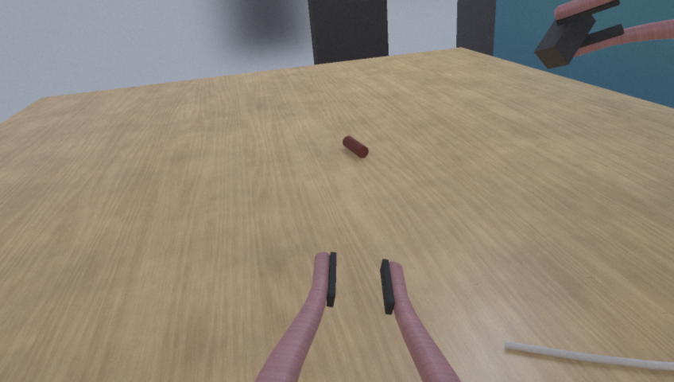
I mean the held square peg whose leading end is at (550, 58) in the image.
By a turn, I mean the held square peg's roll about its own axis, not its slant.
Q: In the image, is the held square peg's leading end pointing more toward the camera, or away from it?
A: toward
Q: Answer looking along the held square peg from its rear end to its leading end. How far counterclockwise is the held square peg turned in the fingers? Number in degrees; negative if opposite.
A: -22
